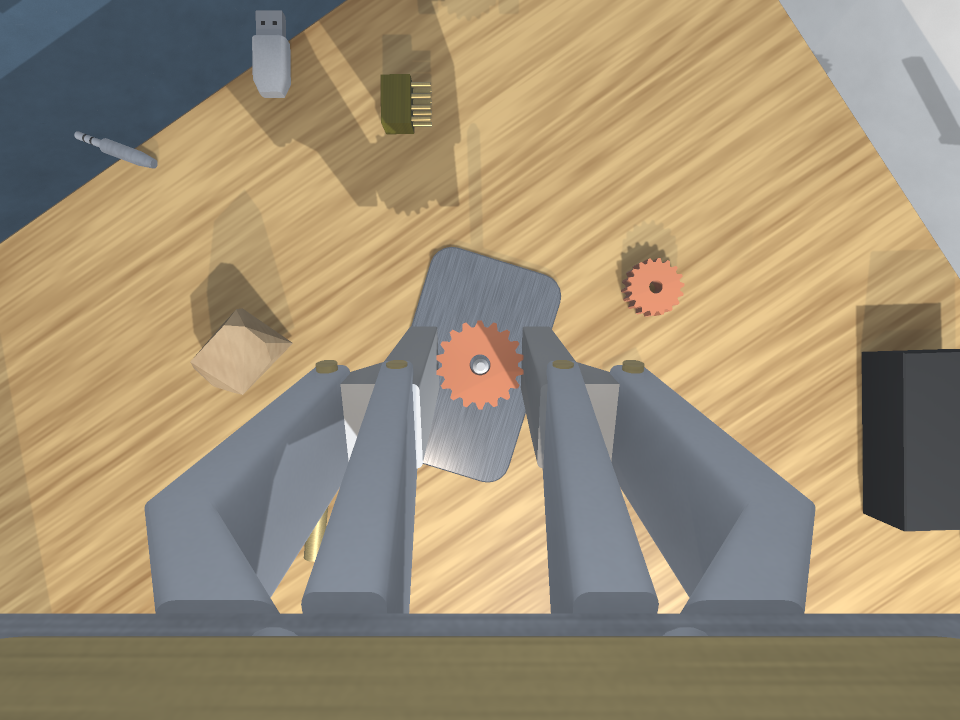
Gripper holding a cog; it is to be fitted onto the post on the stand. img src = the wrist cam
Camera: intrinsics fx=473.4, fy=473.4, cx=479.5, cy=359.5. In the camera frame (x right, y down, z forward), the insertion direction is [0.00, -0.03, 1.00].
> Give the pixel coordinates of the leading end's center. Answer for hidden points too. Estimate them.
(480, 363)
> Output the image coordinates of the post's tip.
(480, 366)
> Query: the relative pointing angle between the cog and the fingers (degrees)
18
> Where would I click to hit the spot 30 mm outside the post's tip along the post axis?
(480, 371)
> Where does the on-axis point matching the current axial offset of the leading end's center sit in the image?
(480, 370)
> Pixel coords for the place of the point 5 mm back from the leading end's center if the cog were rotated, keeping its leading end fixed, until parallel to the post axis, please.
(480, 364)
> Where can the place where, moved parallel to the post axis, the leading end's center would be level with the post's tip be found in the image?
(480, 361)
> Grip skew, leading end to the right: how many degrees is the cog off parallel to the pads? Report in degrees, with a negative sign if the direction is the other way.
0
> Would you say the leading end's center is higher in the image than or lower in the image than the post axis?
Higher
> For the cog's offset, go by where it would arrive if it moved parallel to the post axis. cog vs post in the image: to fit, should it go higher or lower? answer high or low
low
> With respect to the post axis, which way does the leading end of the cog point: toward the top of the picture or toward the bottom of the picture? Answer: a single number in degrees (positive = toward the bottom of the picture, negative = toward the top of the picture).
0
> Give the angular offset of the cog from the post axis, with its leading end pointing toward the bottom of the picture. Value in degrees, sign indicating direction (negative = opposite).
0
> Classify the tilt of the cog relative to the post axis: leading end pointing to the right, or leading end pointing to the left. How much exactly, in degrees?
0°
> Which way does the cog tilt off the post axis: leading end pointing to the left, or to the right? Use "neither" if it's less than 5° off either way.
neither
